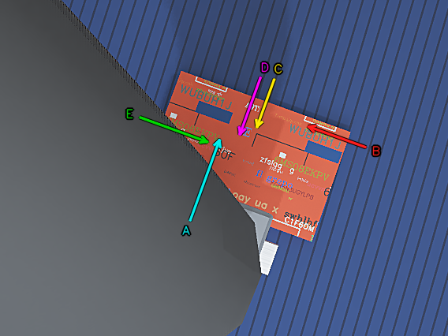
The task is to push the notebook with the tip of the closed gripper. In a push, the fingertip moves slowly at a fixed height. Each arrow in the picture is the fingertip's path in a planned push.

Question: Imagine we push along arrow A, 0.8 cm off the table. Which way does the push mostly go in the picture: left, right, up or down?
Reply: up

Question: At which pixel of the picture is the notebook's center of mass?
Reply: (245, 156)

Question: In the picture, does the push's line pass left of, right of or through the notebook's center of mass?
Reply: Left of it

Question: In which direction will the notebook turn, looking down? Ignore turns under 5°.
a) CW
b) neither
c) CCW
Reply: a
